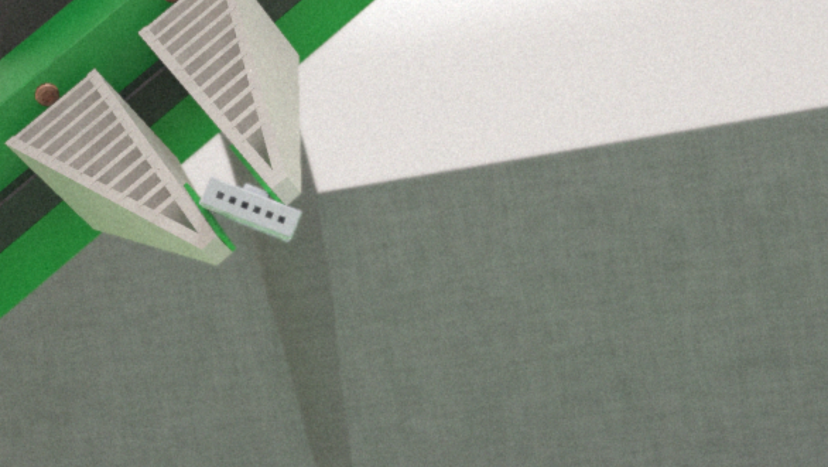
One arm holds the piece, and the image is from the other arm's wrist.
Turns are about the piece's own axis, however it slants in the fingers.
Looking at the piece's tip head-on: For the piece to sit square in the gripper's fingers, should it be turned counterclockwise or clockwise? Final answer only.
clockwise
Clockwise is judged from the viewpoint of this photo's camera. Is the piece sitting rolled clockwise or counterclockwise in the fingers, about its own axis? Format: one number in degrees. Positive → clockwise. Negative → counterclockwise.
-28
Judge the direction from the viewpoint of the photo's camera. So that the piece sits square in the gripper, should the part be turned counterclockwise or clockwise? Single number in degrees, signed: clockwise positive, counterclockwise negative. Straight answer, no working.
28
